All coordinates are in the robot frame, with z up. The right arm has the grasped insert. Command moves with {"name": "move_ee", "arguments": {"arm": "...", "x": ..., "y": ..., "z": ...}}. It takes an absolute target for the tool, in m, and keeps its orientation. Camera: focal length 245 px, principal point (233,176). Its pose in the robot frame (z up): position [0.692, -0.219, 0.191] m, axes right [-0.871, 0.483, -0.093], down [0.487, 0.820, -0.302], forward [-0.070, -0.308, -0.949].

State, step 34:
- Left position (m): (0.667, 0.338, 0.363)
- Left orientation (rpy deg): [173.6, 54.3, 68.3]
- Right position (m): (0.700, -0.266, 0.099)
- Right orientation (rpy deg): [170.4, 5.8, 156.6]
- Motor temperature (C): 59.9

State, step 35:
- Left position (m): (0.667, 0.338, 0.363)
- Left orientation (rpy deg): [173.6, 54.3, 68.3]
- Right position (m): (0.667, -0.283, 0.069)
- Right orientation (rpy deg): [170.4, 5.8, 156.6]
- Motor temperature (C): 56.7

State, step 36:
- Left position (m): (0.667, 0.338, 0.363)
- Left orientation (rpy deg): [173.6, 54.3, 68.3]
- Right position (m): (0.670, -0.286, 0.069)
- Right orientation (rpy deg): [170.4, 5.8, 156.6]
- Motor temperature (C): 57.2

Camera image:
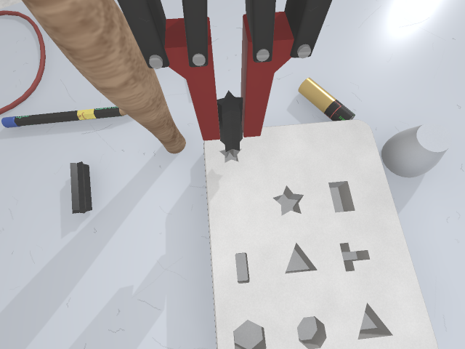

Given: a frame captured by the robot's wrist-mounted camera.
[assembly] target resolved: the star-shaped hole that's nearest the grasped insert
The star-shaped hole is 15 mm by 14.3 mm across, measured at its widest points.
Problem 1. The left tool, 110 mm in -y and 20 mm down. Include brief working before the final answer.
Now at (0.667, 0.338, 0.363)
Move by (0.000, -0.110, -0.020)
x: 0.667 + 0.000 = 0.667
y: 0.338 - 0.110 = 0.228
z: 0.363 - 0.020 = 0.343
=> {"name": "move_ee", "arguments": {"arm": "left", "x": 0.667, "y": 0.228, "z": 0.343}}

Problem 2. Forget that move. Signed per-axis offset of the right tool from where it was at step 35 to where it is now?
(0.003, -0.003, 0.000)

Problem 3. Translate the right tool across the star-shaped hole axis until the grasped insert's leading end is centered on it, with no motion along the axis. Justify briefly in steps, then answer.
Now at (0.670, -0.286, 0.069)
Move by (0.001, 0.000, 0.000)
x: 0.670 + 0.001 = 0.671
y: -0.286 + 0.000 = -0.286
z: 0.069 + 0.000 = 0.069
=> {"name": "move_ee", "arguments": {"arm": "right", "x": 0.671, "y": -0.286, "z": 0.069}}
